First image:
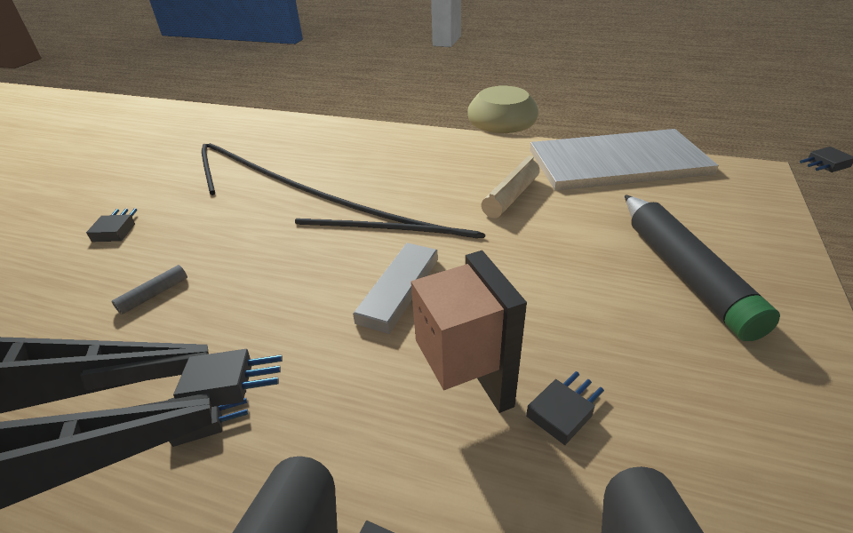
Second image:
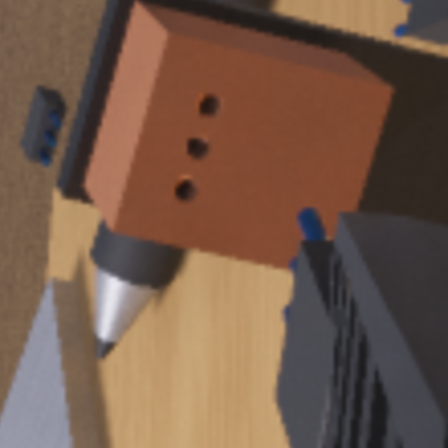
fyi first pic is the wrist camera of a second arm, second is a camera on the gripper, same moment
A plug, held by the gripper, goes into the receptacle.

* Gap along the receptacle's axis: 44.8 mm
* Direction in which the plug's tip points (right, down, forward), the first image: [0.98, -0.13, 0.11]

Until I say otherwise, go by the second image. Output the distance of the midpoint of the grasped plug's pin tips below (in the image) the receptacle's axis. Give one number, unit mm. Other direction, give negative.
-0.1
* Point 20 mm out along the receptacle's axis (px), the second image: (238, 195)
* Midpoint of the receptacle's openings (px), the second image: (197, 148)
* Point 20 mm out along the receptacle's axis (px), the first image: (364, 341)

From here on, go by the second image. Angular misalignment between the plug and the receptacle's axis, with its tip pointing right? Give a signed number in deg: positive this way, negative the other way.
4

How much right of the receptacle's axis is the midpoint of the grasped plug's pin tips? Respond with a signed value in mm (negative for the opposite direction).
0.0
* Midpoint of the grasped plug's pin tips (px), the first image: (280, 368)
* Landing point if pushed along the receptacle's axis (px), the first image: (426, 320)
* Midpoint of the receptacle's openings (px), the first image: (426, 320)
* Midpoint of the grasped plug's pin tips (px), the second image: (300, 264)

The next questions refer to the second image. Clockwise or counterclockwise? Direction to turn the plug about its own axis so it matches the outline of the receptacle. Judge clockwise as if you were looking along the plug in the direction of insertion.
Clockwise
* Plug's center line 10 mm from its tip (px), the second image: (320, 322)
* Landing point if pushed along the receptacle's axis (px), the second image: (197, 147)

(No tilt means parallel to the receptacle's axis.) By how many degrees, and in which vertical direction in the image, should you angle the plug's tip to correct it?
13° down

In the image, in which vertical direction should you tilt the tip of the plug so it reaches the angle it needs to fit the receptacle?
Down
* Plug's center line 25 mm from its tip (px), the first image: (188, 382)
